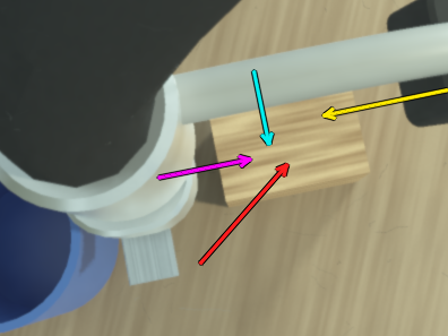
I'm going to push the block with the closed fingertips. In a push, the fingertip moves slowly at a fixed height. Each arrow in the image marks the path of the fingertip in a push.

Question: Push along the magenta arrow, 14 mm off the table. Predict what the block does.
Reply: It slides along with almost no turn.
